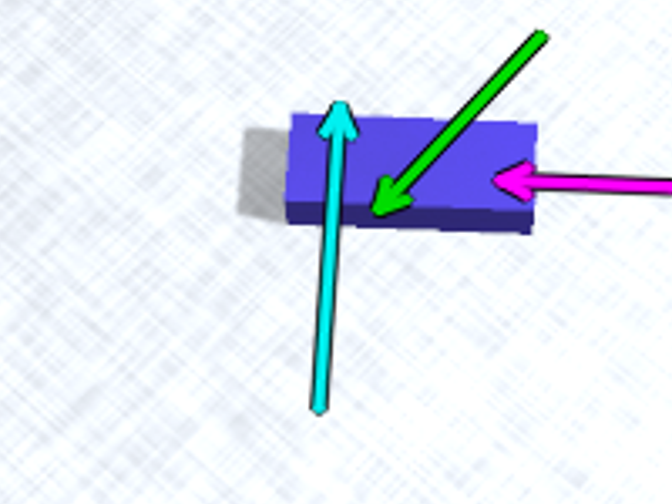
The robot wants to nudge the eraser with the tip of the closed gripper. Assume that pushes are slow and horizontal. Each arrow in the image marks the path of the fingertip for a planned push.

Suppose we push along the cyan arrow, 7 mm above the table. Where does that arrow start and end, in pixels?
From (319, 408) to (339, 107)

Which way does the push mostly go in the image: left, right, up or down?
up

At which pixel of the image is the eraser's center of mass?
(411, 173)

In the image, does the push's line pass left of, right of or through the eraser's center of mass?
Left of it

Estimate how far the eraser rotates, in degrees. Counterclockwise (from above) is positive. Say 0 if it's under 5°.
-50
